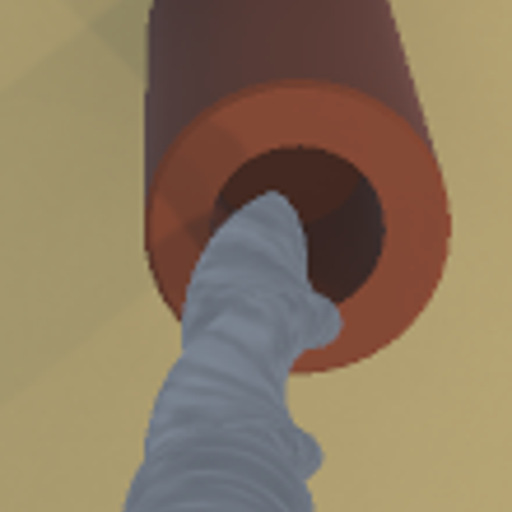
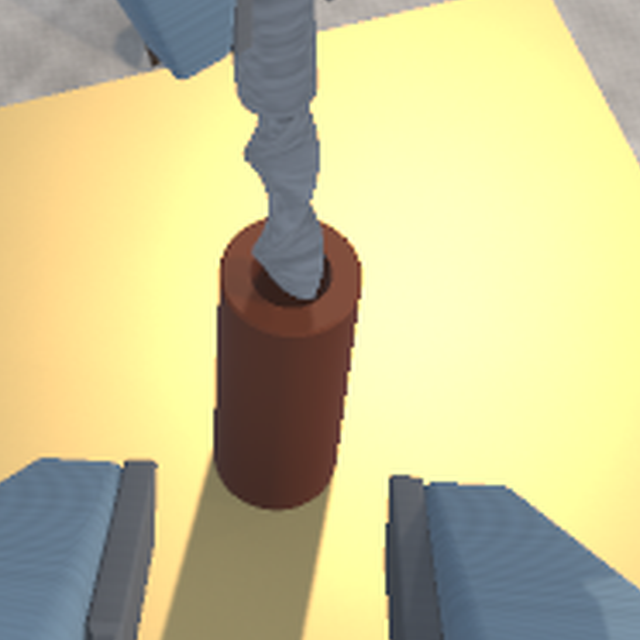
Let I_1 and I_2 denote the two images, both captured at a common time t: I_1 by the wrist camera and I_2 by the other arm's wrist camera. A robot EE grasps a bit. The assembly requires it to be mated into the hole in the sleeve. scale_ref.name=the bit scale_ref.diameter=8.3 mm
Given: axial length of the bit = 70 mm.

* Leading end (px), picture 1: [273, 264]
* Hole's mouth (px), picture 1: [297, 230]
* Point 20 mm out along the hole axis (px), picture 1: [313, 344]
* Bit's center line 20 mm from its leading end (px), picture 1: [249, 379]
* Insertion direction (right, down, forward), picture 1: [0.02, -0.22, 0.98]
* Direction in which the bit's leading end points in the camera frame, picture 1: [0.11, -0.20, 0.97]
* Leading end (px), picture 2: [289, 274]
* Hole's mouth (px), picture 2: [291, 272]
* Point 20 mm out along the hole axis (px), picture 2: [299, 175]
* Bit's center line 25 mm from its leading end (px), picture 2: [281, 159]
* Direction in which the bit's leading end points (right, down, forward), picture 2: [0.06, 0.55, 0.83]
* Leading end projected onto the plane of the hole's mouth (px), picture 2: [288, 285]
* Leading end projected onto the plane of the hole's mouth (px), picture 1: [272, 251]

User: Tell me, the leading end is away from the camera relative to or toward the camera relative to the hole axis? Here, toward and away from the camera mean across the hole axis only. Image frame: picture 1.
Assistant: Away

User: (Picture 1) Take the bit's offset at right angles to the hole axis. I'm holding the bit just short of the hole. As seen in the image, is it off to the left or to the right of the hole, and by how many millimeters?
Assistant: To the left, 1.5 mm

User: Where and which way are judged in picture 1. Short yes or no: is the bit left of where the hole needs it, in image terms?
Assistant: Yes

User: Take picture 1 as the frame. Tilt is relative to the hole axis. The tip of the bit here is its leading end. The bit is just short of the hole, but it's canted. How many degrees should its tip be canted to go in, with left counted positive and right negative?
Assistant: +5°

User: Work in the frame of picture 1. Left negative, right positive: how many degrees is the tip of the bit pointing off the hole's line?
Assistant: 5°

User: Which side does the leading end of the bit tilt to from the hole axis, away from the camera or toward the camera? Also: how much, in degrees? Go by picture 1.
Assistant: Away, 1 degree

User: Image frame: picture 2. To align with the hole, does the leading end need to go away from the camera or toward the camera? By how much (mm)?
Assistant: Away, 1.8 mm

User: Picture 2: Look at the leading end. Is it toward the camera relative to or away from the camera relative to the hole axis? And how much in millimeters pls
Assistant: Toward, 1.8 mm
